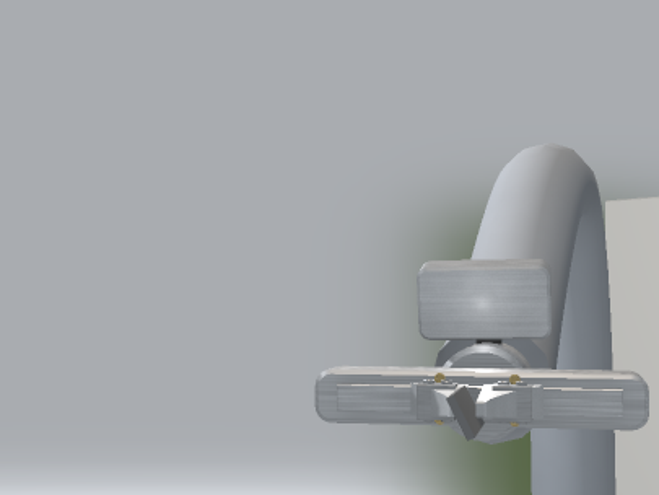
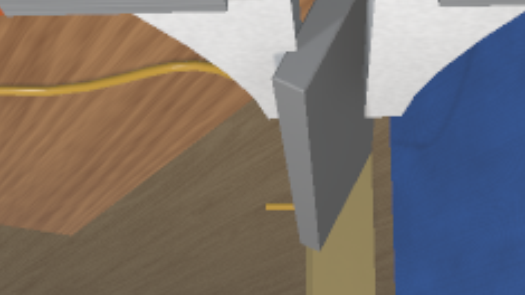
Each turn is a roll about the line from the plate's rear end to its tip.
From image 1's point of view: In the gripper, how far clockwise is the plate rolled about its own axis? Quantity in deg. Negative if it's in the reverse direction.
-28

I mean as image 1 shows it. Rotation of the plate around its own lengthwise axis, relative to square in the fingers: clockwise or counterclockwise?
counterclockwise
